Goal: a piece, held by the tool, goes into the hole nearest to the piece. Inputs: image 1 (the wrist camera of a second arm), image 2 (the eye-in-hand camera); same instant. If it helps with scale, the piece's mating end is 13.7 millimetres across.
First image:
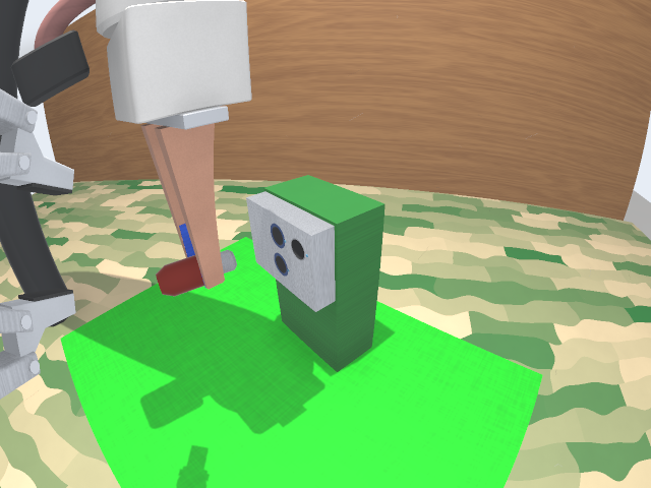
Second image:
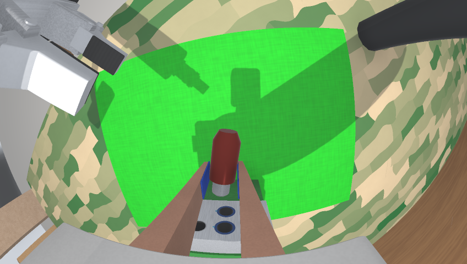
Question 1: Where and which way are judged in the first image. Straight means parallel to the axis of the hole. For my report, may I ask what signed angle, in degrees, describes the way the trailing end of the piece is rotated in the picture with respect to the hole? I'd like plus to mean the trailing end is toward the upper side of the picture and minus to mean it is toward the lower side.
+4°
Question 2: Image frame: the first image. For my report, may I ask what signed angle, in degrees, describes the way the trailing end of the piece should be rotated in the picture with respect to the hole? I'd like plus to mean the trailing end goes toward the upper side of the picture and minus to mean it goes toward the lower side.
-4°
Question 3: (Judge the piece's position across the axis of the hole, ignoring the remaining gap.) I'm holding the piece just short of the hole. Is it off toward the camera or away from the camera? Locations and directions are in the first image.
It's off toward the camera.
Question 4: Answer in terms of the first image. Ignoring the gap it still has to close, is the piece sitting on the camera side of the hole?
Yes
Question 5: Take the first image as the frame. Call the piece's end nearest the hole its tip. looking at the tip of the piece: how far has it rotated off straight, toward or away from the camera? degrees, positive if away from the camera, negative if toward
-6°
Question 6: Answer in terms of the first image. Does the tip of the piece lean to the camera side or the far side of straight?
It leans to the camera side, by 6°.
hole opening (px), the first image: (277, 235)
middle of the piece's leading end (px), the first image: (234, 258)
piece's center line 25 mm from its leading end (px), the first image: (197, 271)
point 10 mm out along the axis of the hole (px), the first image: (265, 240)
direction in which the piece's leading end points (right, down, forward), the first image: [0.84, -0.30, 0.46]
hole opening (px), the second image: (224, 227)
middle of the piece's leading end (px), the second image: (220, 193)
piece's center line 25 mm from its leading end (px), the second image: (223, 165)
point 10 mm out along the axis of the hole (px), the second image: (224, 219)
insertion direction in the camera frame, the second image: [-0.01, 0.98, 0.21]
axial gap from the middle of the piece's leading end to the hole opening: 36.1 mm
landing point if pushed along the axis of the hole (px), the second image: (221, 226)
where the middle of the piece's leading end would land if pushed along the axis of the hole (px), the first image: (280, 239)
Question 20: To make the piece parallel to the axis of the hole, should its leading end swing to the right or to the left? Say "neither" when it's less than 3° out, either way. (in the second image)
right
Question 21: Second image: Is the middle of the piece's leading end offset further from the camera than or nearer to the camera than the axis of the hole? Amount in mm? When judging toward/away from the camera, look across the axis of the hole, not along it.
further, 1.9 mm
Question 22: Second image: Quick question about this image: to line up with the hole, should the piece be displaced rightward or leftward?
It should be displaced rightward.
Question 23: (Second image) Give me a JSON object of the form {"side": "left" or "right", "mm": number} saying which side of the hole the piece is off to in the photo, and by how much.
{"side": "left", "mm": 3.1}
